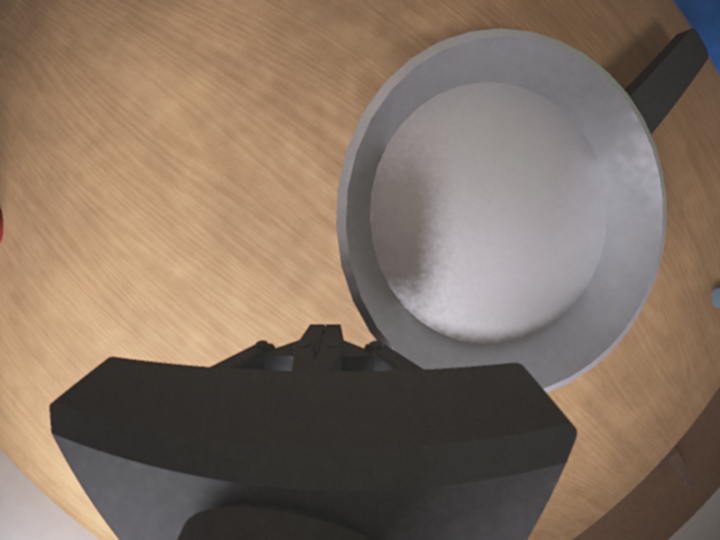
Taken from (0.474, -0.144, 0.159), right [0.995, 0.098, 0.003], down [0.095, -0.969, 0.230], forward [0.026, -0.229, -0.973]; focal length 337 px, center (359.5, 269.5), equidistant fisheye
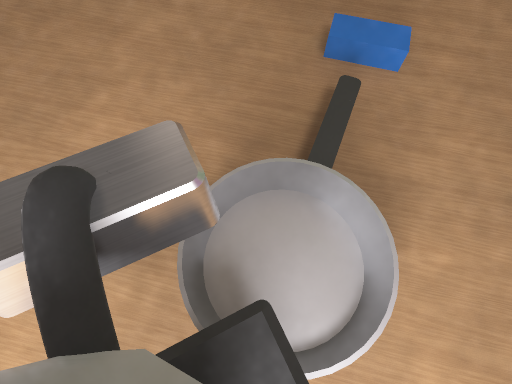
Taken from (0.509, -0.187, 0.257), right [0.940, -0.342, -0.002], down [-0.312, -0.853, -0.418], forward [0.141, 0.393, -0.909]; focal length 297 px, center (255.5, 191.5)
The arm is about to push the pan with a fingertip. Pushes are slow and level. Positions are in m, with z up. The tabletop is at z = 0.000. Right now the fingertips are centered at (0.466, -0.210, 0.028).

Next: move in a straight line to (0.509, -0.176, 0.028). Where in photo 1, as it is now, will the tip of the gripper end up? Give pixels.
(437, 278)

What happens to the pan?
It slides along with almost no turn.
